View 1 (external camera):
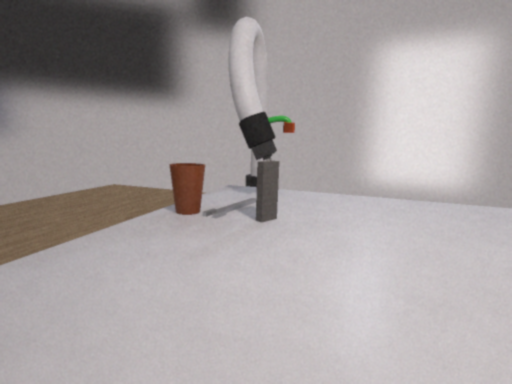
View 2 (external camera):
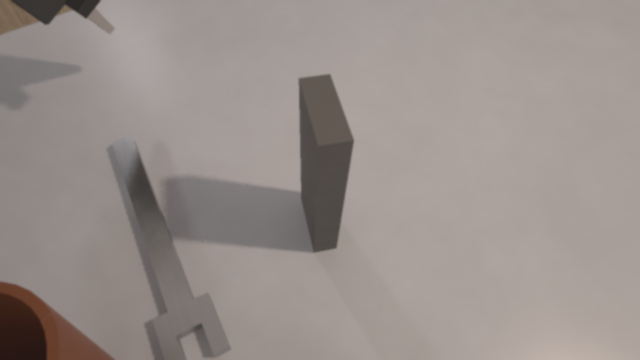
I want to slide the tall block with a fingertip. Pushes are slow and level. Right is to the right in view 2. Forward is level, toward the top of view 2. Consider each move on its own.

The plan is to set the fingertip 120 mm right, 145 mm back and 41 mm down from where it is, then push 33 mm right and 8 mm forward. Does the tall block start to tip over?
No.

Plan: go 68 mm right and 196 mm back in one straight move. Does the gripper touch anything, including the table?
Yes.
